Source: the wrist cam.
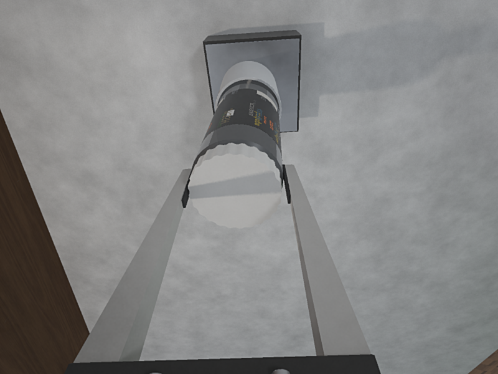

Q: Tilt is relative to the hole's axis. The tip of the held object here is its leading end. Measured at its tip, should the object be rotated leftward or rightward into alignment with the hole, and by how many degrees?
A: Leftward, 3°

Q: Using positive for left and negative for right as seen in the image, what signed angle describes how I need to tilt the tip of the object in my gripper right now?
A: 3°

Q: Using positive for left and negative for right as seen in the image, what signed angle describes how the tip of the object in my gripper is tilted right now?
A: -3°

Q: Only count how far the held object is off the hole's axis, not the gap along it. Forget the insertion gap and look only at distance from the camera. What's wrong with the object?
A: Too far from the camera.
